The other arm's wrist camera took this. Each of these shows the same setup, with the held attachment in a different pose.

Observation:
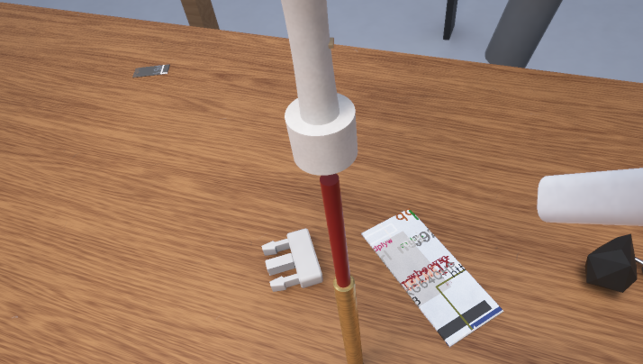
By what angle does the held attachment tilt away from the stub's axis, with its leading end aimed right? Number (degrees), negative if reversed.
0

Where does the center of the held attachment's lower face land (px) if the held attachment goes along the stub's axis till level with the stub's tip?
[329, 178]

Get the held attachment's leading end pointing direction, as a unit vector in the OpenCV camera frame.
[0.06, 0.64, 0.77]

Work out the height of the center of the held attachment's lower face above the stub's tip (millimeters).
9.6

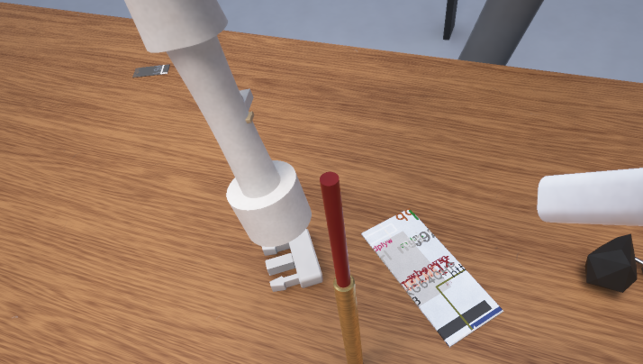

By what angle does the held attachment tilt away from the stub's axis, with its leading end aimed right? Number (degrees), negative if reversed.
8

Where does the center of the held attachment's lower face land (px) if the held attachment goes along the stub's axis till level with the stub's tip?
[280, 225]

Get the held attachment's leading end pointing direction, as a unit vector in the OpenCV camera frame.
[0.22, 0.69, 0.69]

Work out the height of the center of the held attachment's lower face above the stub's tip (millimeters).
1.6

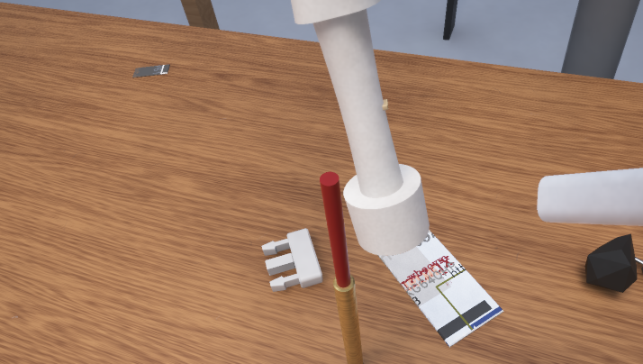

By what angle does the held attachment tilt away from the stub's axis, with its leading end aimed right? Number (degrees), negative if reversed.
10

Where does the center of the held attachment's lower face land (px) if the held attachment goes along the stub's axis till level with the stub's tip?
[392, 246]

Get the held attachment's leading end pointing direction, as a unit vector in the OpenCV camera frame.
[0.24, 0.79, 0.57]

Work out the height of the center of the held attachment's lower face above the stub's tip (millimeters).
6.1

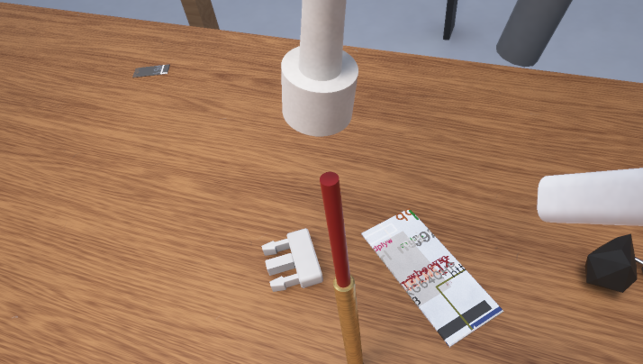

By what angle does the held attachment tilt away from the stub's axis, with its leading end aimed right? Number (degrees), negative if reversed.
-9

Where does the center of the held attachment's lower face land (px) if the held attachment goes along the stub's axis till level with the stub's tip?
[326, 174]

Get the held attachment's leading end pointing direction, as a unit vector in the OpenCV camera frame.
[-0.11, 0.58, 0.81]

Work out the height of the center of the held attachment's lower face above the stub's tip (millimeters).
21.2

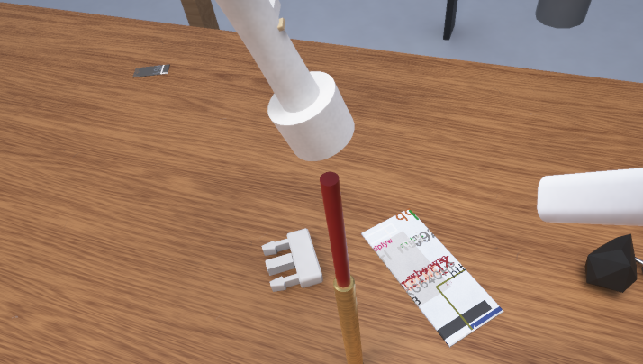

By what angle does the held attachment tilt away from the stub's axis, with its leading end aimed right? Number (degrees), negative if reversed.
17

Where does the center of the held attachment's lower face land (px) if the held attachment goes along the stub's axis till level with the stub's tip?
[329, 178]

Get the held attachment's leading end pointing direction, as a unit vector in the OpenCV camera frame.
[0.34, 0.54, 0.77]

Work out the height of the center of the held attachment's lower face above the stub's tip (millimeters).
15.4

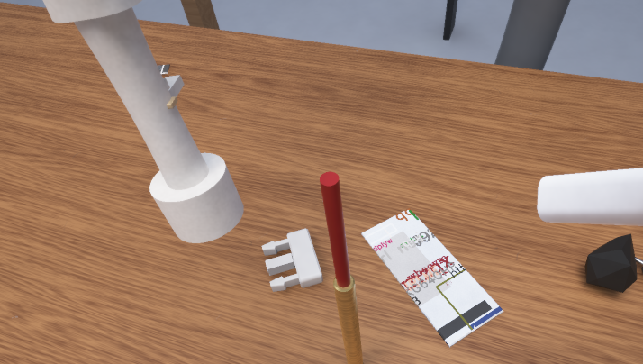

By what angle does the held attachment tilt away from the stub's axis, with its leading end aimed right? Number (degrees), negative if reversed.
3

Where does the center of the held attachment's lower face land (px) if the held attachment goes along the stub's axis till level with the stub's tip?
[218, 236]

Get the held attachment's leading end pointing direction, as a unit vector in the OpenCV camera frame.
[0.15, 0.72, 0.68]

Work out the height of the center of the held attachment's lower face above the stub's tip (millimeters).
7.3

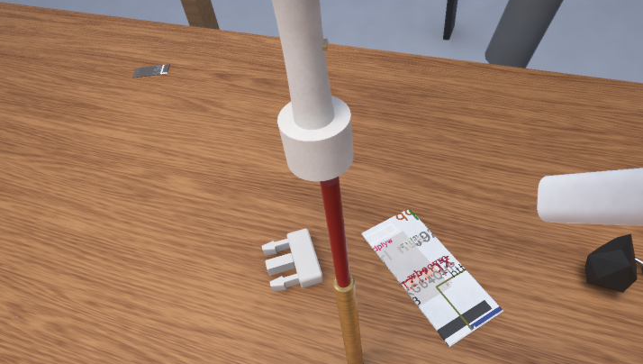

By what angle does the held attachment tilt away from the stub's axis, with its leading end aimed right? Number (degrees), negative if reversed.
0

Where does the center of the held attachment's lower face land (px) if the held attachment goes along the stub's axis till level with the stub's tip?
[325, 188]

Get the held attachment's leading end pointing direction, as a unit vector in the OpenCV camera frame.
[0.06, 0.64, 0.77]

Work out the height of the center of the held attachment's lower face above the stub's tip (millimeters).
11.4

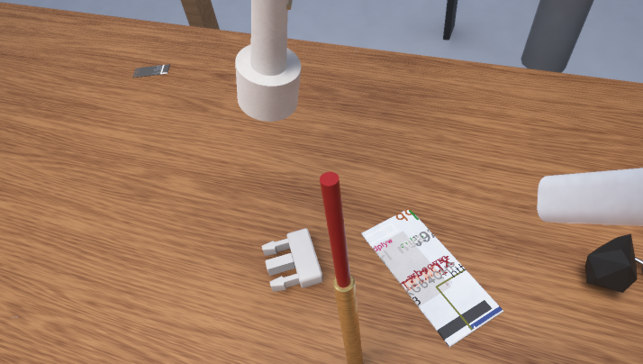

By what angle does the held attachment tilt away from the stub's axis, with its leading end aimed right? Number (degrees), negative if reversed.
-12

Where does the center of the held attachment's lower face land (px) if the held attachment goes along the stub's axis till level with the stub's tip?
[276, 134]

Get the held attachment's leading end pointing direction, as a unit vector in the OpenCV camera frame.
[-0.18, 0.53, 0.83]

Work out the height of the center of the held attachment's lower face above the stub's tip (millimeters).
12.6
